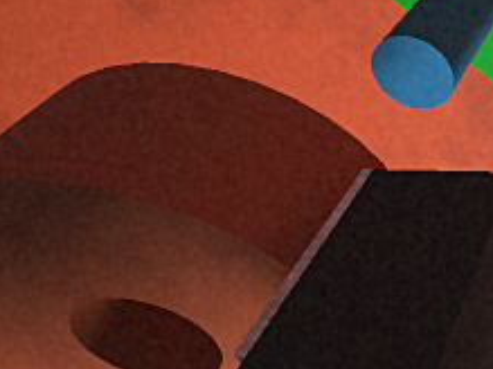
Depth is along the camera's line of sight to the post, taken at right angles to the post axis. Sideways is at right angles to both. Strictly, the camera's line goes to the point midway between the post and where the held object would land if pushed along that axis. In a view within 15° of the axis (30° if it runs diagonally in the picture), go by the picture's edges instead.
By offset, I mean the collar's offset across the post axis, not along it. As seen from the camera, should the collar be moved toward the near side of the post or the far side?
near
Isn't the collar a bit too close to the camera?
No
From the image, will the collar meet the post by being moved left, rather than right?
No
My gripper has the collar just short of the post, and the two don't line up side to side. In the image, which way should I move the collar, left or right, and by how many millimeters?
Right, 4.5 mm
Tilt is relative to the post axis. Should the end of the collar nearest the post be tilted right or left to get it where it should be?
right
